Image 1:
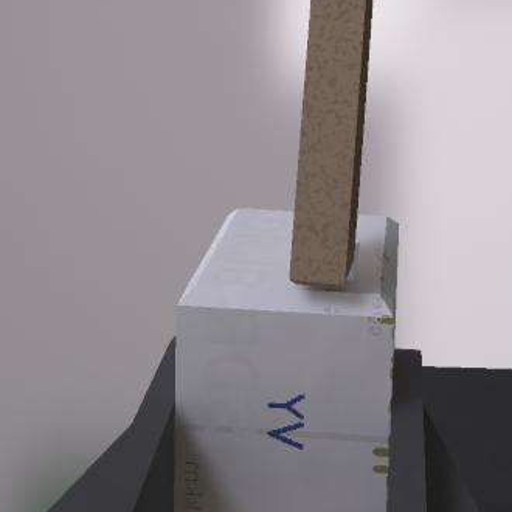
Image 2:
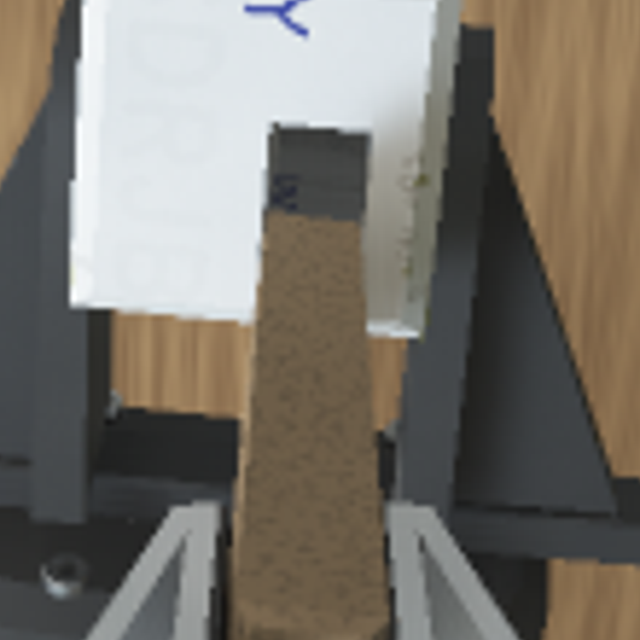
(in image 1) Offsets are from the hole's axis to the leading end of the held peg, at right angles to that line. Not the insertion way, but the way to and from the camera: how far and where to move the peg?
7.4 mm farther from the camera
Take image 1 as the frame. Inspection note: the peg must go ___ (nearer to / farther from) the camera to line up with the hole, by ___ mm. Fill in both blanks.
Farther from, 7.4 mm
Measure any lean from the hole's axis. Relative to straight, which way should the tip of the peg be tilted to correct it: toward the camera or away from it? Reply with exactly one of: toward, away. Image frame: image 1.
away
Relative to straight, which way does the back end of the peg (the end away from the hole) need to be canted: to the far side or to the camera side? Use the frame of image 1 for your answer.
Camera side
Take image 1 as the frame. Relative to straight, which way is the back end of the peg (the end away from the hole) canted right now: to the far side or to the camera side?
Far side
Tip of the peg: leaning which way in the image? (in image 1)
Left
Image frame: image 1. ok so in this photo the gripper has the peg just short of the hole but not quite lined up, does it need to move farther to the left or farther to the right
farther to the right
